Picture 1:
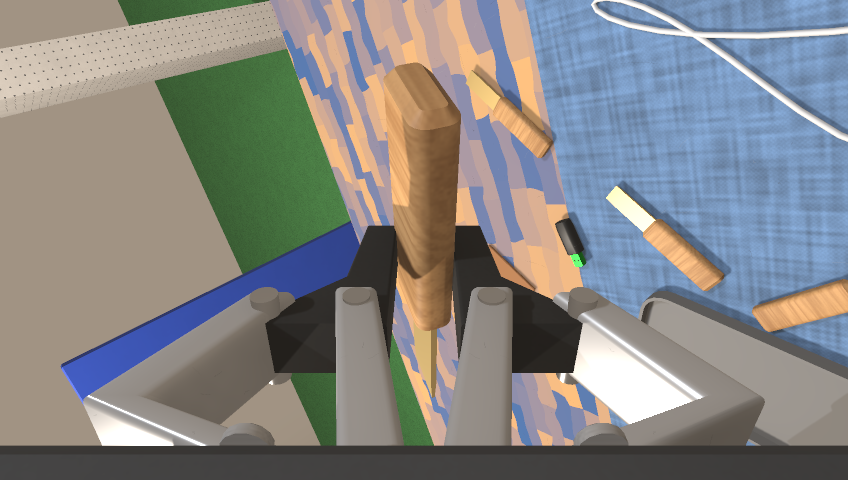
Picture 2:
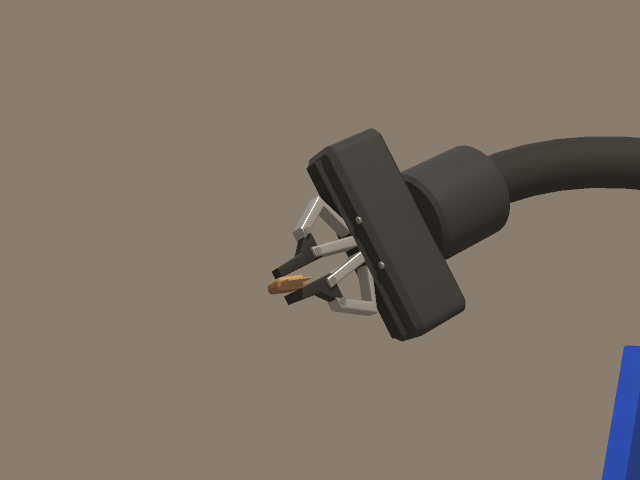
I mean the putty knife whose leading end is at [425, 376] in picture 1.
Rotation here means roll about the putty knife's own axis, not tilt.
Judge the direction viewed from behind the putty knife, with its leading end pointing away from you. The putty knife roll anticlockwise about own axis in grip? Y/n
Yes

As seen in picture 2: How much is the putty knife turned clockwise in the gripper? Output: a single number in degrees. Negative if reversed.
19

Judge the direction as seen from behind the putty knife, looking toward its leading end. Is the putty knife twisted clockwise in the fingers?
No

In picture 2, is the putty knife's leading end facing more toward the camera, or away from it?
Toward

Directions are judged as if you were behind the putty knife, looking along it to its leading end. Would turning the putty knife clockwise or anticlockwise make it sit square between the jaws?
Clockwise
